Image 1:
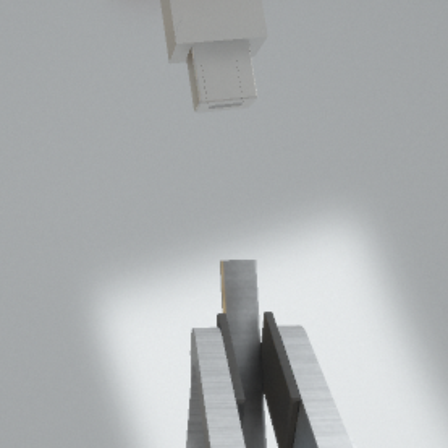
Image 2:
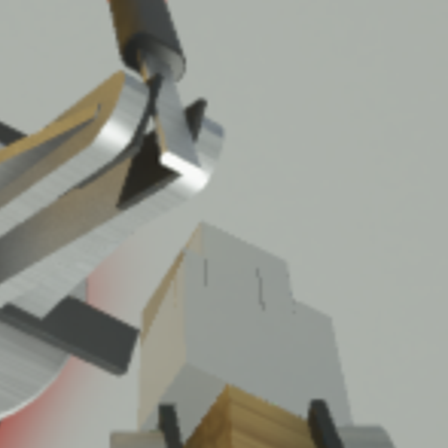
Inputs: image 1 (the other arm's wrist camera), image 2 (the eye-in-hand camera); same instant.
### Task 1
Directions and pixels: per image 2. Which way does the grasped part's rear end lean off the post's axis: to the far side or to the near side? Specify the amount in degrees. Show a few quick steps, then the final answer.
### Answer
If it were straight, the grasped part would be seen about 33° from end-on
It's seen about 30° from end-on
Its rear end leans 33 - 30 = 3° to the near side, so its leading end points to the far side
Answer: near side, 3 degrees

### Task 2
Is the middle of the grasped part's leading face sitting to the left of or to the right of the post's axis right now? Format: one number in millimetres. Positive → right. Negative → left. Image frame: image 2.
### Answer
+2.9

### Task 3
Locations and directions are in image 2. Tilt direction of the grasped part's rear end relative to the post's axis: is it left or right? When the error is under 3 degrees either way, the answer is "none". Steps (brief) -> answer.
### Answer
Leading end at (231, 261)
30 mm back along its center line: (242, 399)
If it were straight, that would be at (274, 402)
The difference has a component of 29.5 px left
At about 9.21 px/mm, that's 29.5 / 9.21 = 3.2 mm
Its rear end leans asin(3.2 / 30) = 6° that way, so its leading end points right
Answer: left

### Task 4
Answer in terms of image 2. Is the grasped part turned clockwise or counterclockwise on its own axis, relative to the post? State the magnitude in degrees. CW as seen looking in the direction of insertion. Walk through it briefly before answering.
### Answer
Across its leading end, its midline runs from (187, 240) to (274, 281)
Matched to the post, that would run from (189, 237) to (271, 284)
So it's rolled about 5° counterclockwise
Answer: counterclockwise, 5 degrees

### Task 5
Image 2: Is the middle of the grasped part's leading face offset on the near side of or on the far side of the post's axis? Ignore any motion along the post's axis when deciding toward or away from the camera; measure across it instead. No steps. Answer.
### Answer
near side
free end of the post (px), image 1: (237, 260)
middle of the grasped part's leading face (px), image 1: (225, 105)
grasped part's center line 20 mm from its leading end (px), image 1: (212, 20)
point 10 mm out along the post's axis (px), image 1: (235, 212)
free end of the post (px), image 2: (182, 166)
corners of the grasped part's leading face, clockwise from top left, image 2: (201, 219), (288, 261), (259, 301), (174, 261)
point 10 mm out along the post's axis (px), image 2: (190, 196)
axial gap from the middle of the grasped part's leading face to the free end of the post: 34.8 mm
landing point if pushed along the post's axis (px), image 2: (195, 146)
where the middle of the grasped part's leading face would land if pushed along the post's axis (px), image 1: (233, 263)
